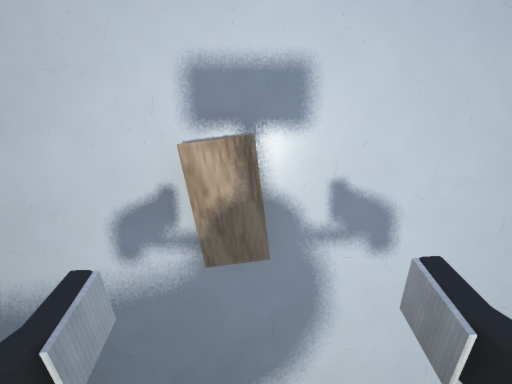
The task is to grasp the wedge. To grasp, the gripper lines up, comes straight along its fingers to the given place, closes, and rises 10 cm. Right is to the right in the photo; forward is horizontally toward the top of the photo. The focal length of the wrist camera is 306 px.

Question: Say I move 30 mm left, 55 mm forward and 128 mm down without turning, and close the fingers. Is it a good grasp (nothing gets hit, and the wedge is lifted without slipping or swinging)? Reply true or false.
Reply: true

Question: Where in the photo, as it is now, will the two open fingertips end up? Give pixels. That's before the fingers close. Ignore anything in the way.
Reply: (140, 130) and (284, 125)

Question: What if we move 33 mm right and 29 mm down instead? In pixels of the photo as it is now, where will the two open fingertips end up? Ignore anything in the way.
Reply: (214, 259) and (446, 250)

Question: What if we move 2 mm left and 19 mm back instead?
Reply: (109, 342) and (395, 330)

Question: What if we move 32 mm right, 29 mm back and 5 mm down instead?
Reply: (205, 354) and (471, 342)

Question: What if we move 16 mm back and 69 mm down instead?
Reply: (165, 257) and (344, 250)

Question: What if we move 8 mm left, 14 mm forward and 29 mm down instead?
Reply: (117, 230) and (357, 221)

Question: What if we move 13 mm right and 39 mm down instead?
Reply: (173, 251) and (391, 242)
